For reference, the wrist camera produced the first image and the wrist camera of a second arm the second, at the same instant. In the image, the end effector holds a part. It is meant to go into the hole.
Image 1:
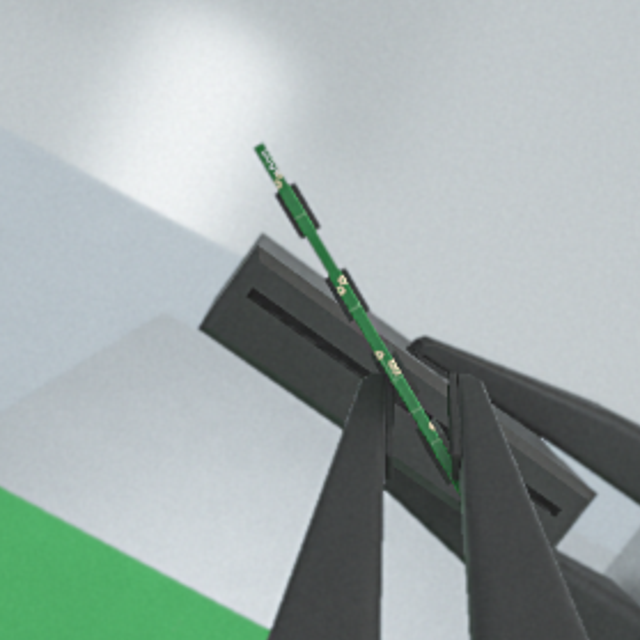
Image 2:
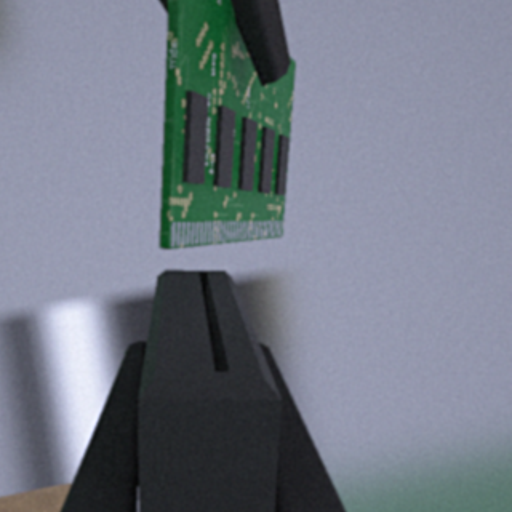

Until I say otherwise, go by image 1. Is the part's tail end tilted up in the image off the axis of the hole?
Yes

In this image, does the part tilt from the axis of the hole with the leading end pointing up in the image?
No

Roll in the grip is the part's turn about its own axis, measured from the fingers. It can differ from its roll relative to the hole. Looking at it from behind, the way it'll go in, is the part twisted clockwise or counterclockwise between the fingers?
counterclockwise

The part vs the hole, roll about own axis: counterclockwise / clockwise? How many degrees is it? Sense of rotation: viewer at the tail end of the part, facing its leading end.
23 degrees clockwise

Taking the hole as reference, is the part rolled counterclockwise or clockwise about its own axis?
Clockwise

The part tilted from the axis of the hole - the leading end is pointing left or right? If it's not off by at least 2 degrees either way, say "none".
Right

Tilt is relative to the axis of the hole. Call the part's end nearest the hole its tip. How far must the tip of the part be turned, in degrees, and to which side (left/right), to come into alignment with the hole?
3 degrees, left

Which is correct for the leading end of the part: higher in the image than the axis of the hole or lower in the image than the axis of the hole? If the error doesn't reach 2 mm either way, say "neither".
Higher
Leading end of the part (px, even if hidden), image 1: (387, 360)
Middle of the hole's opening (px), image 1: (410, 407)
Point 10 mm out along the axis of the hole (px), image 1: (418, 420)
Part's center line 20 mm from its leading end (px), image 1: (395, 374)
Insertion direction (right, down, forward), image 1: [-0.10, -0.19, 0.98]
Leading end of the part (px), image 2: (236, 241)
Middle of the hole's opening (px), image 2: (209, 307)
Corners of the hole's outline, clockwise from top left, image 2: (198, 272), (207, 272), (229, 369), (214, 369)
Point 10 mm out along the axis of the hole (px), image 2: (211, 254)
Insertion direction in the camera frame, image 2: [-0.01, 0.95, 0.31]
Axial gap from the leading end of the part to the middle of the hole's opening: 11 mm
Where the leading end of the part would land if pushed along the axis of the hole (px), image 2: (233, 294)
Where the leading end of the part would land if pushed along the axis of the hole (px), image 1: (380, 349)
